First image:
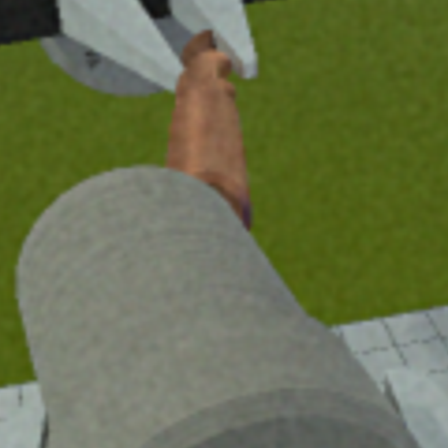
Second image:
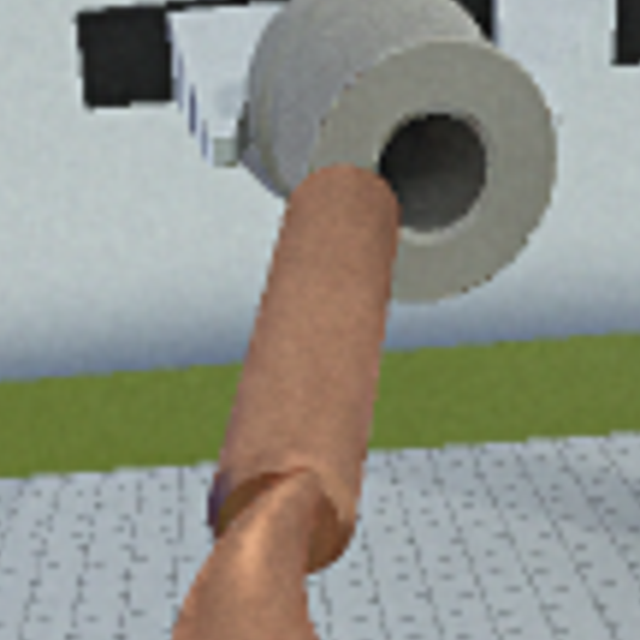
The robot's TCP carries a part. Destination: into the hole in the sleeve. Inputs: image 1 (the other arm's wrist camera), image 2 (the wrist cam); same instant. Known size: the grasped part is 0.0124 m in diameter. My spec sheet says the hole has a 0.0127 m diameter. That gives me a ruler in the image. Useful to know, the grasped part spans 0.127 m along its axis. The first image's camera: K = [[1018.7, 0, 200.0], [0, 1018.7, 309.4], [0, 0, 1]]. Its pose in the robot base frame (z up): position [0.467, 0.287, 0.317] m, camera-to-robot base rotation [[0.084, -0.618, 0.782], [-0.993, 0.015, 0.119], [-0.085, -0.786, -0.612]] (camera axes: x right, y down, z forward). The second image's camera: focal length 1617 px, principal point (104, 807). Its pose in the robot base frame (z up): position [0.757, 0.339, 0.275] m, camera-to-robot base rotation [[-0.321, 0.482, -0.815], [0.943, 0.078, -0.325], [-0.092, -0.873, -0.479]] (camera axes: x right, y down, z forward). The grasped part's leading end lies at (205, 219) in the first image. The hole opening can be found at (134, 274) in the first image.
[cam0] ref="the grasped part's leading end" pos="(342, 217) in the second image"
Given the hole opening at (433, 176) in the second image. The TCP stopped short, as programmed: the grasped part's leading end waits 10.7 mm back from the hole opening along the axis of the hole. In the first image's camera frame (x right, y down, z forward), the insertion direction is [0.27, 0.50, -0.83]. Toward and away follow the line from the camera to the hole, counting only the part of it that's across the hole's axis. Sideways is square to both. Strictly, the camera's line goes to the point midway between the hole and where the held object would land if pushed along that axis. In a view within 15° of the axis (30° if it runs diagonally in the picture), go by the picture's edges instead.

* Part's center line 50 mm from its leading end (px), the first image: (205, 129)
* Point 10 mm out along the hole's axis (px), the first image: (117, 238)
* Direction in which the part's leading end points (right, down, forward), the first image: [0.00, 0.40, -0.92]
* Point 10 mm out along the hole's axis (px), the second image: (453, 198)
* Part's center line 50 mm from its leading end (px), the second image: (288, 477)
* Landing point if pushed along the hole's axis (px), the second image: (326, 192)
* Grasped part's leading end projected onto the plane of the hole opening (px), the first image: (229, 256)
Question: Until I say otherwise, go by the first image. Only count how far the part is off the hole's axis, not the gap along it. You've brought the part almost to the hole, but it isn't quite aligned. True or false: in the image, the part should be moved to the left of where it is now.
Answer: True
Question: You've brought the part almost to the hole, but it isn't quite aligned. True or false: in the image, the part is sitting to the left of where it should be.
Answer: False
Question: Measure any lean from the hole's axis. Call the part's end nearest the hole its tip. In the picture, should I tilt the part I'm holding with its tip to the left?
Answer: No
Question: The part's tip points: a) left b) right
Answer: a
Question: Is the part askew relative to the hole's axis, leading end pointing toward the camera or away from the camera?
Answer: Toward
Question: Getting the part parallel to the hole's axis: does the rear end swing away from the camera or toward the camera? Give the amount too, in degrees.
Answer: Toward, 13.6°
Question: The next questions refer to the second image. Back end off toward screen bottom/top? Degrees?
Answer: Toward screen bottom, 10.6°
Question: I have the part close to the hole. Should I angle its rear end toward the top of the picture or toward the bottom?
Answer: Top
